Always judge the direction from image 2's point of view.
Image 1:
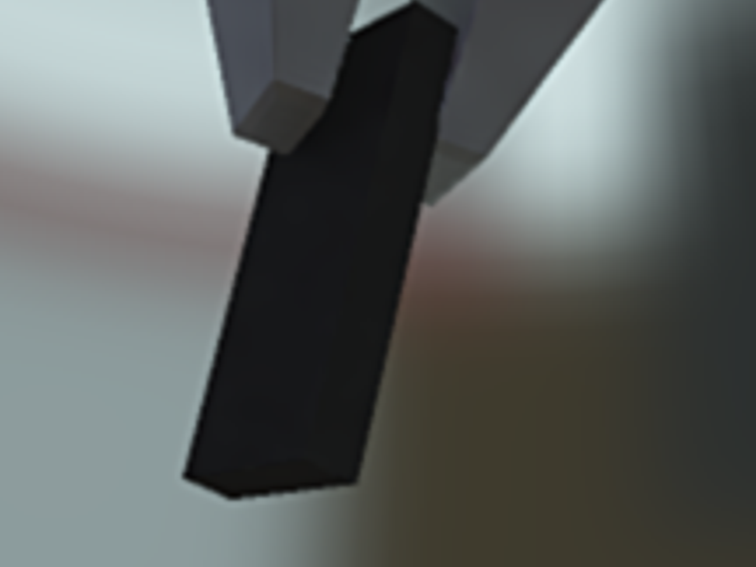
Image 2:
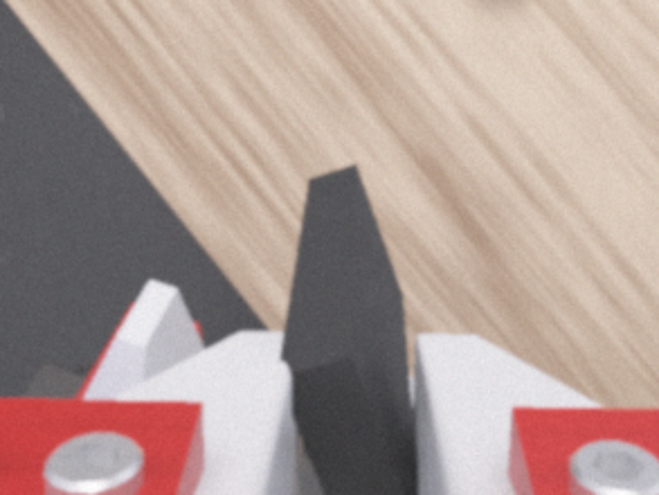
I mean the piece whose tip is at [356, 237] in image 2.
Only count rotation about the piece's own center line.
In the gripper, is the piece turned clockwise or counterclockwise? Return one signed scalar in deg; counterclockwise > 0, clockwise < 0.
20
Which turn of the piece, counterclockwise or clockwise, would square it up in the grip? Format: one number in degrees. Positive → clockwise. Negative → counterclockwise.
20
